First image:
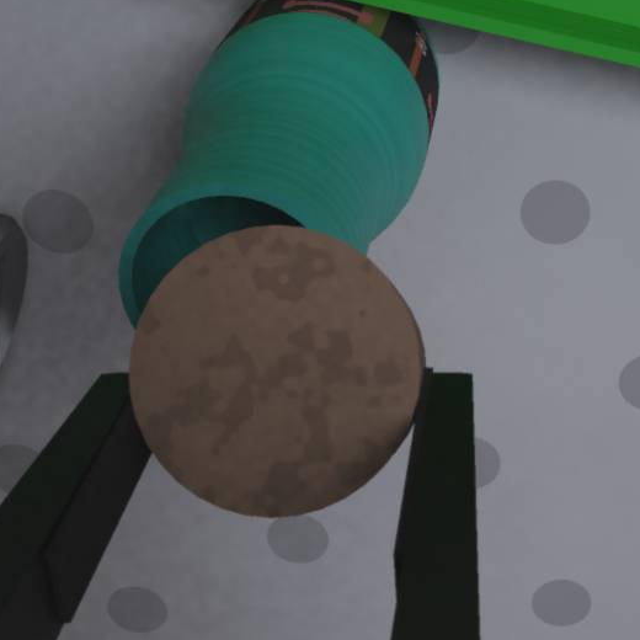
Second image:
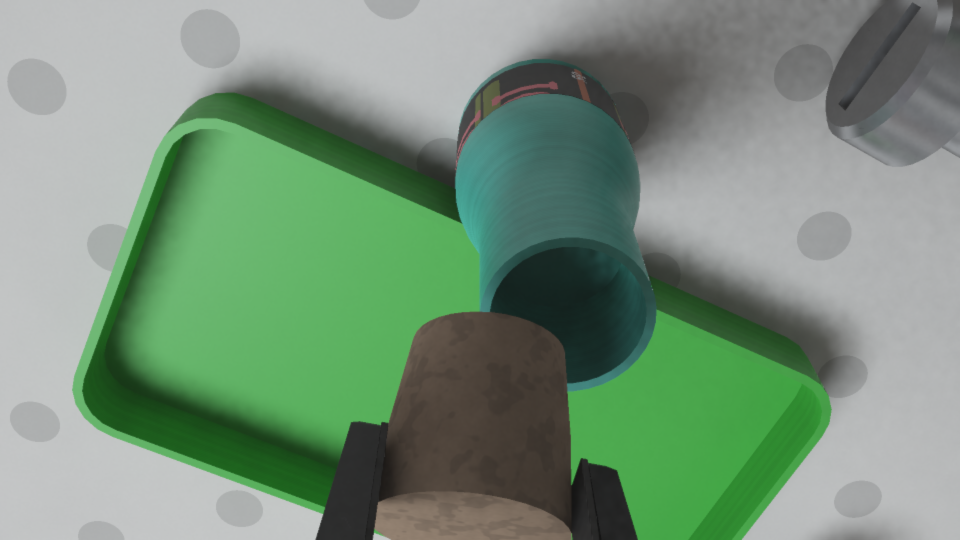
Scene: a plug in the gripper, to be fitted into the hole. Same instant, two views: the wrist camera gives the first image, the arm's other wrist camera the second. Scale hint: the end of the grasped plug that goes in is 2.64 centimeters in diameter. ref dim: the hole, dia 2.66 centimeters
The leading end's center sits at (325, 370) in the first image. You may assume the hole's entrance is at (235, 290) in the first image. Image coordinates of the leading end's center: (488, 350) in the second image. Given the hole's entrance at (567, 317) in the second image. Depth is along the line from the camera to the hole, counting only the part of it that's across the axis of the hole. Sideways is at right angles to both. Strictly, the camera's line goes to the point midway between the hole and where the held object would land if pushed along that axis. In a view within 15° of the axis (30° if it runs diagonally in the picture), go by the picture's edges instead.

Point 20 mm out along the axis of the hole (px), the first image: (198, 369)
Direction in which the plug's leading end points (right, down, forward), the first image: [0.01, 0.07, 1.00]
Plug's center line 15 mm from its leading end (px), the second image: (478, 442)
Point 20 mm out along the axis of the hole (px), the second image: (578, 382)
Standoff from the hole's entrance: 18.0 mm
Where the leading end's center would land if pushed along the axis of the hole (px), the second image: (487, 294)
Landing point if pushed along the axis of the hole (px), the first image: (346, 300)
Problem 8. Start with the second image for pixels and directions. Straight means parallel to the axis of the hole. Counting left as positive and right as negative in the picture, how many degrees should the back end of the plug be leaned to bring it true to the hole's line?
-9°
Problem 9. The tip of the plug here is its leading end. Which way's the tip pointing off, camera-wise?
Toward the camera.
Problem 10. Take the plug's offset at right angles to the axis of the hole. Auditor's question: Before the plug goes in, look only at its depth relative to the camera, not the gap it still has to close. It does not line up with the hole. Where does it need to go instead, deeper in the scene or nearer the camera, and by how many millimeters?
Deeper in the scene, 5.8 mm
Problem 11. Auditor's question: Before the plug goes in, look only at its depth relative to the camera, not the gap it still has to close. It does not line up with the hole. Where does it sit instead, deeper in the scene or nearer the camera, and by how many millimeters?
Nearer the camera, 5.8 mm
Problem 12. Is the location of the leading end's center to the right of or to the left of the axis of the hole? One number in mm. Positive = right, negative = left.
-13.1
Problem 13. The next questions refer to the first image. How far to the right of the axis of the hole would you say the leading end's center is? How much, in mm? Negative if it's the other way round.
13.7
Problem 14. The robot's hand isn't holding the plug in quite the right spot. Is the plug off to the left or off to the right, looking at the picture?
It's off to the right.
